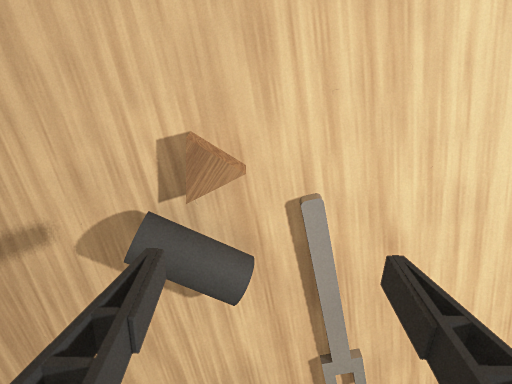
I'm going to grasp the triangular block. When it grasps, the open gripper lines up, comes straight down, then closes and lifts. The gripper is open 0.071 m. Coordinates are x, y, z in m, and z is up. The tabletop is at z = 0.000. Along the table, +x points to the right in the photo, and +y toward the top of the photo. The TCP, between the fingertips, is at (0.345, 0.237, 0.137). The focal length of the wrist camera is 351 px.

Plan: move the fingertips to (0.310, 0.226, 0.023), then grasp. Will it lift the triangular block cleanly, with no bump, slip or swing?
No
